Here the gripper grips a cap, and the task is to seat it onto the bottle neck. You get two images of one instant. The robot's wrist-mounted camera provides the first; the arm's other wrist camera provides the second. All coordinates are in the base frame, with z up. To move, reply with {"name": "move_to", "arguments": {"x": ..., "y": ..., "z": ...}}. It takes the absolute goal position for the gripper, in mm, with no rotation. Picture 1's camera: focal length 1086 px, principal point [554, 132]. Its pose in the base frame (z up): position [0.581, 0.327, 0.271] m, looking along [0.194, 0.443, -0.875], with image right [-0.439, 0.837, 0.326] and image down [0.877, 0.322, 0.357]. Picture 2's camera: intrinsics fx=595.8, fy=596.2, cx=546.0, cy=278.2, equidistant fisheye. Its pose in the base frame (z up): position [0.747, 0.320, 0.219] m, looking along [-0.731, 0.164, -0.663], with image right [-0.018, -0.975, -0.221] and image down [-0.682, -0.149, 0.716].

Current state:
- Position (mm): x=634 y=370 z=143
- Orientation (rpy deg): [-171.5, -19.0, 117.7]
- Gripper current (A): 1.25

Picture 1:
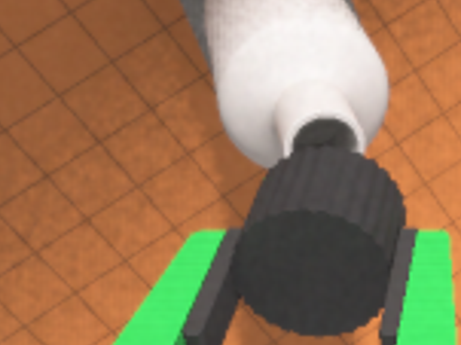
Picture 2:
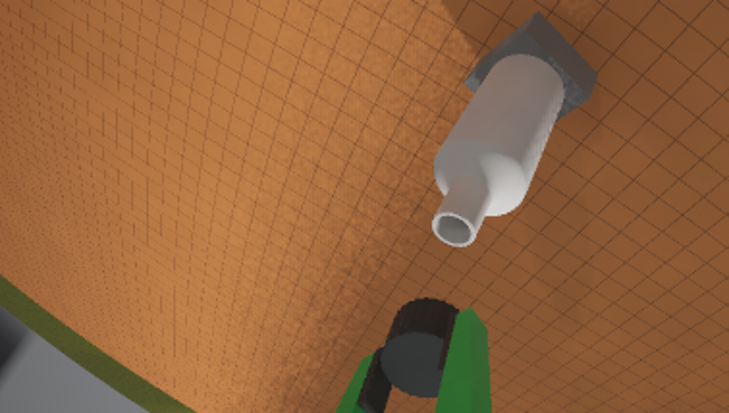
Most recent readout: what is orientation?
[-171.5, -19.0, 117.7]
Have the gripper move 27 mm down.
{"name": "move_to", "arguments": {"x": 634, "y": 370, "z": 116}}
